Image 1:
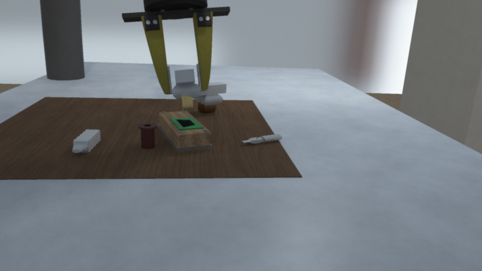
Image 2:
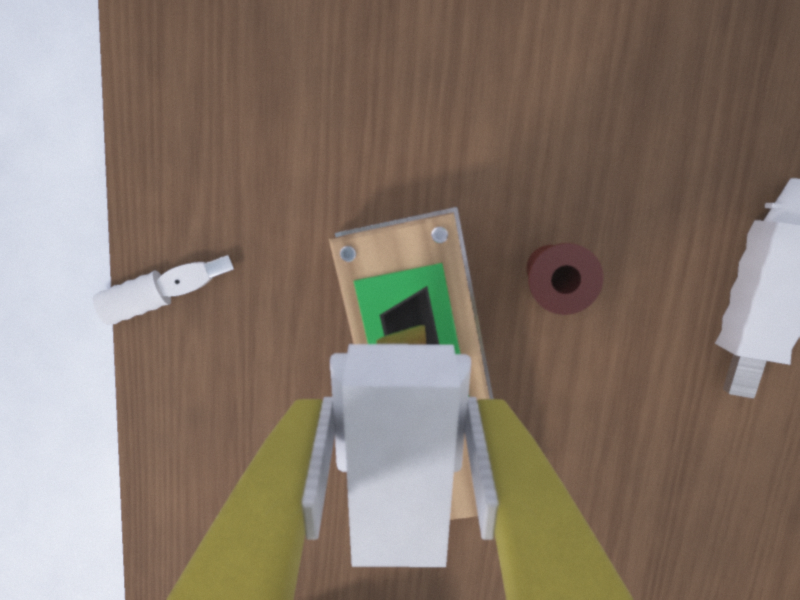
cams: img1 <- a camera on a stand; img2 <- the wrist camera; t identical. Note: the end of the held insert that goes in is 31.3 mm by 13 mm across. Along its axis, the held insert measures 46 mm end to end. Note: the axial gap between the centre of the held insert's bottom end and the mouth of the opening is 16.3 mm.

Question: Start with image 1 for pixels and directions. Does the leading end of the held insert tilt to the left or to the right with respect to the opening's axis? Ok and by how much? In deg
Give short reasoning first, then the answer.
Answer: Leading end at (188, 110)
30 mm back along its center line: (185, 85)
If it were straight, that would be at (188, 86)
The difference has a component of 2.8 px to the left
At about 0.82 px/mm, that's 2.8 / 0.82 = 3.4 mm
Its back end leans asin(3.4 / 30) = 7° that way, so its leading end points to the right
Answer: right, 7 degrees
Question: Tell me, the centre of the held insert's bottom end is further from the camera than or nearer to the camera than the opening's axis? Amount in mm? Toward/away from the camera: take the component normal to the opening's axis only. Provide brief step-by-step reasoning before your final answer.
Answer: Image 1: leading end at (188, 110), opening at (186, 122)
Image 2: leading end at (400, 362), opening at (412, 345)
Let g be the gap along the axis, d the offset away from image 1's camera, and s the offset to the right in image 1
s ≈ 2.5 mm
In image 1 it looks 15.8 mm out along the axis: 0.96 g + 0.27 d = 15.8
In image 2 it looks 5.6 mm out along the axis: 0.3 g + 0.94 d + 0.18 s = 5.6
Solving: g = 16.4 mm, d = 0.2 mm
Answer: further, 0.2 mm
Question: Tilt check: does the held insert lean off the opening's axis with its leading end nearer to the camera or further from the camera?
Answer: nearer
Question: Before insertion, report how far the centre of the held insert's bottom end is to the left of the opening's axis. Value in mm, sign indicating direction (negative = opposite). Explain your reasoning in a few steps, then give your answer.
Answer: Leading end at (188, 110), opening at (186, 122)
Gap along the axis ≈ 16.3 mm
Pushed straight in, it lands at (188, 122)
Its miss has a component of 2.0 px to the right
Scale that way ≈ 0.81 px/mm
Offset = 2.0 / 0.81 = 2.5 mm
Answer: -2.5
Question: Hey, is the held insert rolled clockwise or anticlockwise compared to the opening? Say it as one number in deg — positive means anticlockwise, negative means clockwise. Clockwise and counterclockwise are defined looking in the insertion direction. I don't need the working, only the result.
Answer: -14
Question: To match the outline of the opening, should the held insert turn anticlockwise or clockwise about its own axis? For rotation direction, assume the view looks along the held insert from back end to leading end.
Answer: anticlockwise
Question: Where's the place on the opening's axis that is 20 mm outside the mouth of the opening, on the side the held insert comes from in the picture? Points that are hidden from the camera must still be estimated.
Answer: (186, 107)
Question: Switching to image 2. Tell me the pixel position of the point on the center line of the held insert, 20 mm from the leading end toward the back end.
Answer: (400, 406)
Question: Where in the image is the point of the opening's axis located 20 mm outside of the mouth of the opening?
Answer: (407, 366)
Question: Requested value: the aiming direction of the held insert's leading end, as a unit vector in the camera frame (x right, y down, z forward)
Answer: [0.00, -0.47, 0.88]
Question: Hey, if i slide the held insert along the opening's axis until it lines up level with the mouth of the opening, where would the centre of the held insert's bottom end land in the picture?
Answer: (405, 346)
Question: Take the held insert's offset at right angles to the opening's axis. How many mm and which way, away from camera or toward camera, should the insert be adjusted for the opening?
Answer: 0.9 mm toward the camera.
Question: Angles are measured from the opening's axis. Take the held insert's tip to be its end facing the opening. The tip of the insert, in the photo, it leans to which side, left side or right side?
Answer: left
